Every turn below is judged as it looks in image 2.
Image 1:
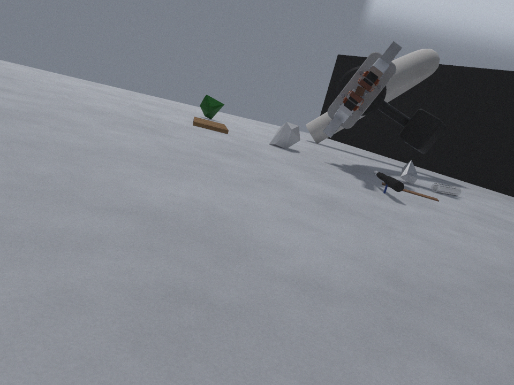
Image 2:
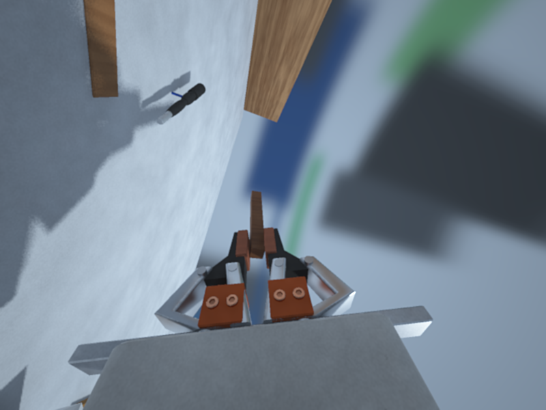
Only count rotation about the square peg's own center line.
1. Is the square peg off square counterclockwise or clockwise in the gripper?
clockwise
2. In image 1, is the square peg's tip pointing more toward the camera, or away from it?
toward
